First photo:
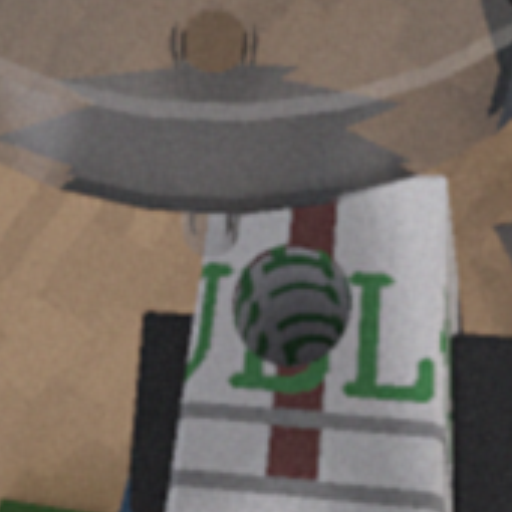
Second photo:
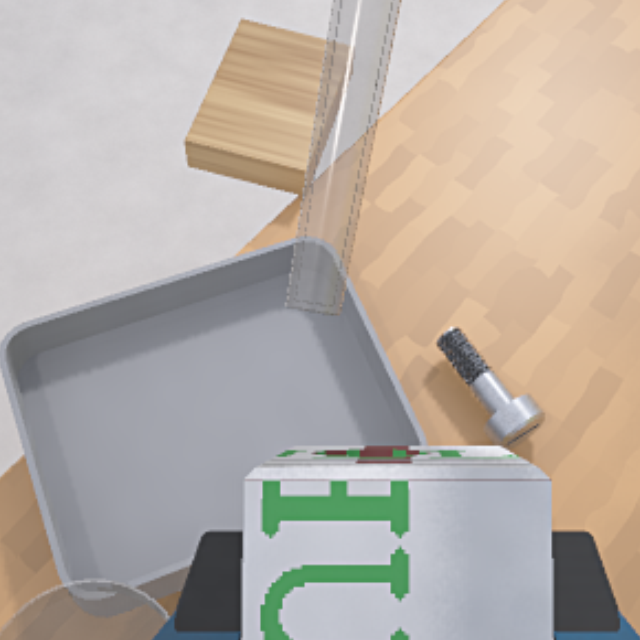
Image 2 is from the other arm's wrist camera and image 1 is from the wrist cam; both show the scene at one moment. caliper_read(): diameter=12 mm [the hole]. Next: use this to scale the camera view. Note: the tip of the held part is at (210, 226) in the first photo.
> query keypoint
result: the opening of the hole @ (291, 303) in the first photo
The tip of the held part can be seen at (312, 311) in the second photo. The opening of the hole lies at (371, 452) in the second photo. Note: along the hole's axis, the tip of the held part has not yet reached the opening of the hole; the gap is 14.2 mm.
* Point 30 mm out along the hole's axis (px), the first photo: (250, 128)
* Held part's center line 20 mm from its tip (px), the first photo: (212, 126)
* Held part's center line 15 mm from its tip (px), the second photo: (338, 165)
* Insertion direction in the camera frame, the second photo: [0.00, 1.00, -0.10]
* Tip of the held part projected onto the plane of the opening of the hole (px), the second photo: (311, 452)
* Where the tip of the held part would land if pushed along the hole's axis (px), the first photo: (232, 303)
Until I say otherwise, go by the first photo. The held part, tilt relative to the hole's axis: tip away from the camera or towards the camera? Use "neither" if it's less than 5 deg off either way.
Away
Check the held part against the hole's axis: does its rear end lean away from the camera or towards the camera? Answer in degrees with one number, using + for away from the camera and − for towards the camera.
-9
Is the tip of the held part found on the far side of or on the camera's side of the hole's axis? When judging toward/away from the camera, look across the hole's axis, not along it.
Far side
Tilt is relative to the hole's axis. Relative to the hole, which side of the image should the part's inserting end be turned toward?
Right
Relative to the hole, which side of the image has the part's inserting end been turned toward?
Left
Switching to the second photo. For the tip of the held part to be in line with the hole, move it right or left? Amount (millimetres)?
6.0 mm right
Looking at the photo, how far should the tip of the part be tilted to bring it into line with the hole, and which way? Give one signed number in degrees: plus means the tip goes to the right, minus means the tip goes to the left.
10°
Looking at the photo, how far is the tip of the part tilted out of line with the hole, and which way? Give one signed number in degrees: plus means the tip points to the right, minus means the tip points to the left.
-10°
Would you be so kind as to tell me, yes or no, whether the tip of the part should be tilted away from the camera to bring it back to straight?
No
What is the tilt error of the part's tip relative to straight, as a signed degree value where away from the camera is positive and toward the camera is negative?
+6°
